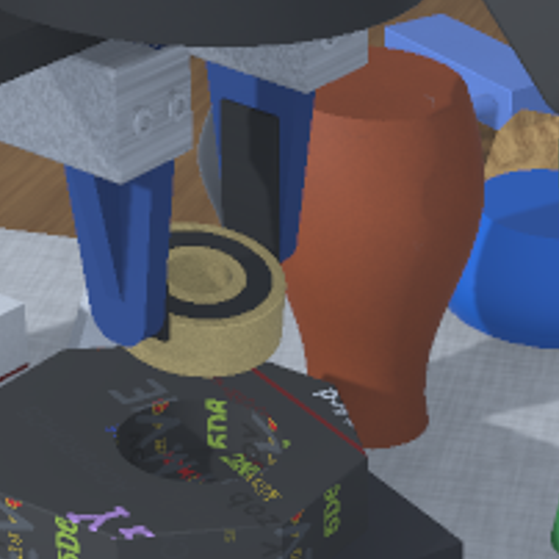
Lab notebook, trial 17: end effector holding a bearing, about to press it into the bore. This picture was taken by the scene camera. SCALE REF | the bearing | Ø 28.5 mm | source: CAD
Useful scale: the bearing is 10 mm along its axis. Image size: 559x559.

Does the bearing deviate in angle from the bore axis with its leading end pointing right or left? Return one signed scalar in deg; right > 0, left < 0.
-4

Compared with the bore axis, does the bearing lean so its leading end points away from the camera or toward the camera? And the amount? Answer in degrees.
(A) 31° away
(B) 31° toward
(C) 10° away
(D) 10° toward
C

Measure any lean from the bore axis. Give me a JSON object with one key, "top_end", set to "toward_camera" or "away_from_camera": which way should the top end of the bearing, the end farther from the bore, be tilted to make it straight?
{"top_end": "away_from_camera"}
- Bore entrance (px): (200, 439)
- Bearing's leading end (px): (196, 323)
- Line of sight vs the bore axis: 61°
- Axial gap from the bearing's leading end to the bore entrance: 22.1 mm
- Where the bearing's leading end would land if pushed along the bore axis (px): (200, 440)
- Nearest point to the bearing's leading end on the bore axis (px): (196, 322)
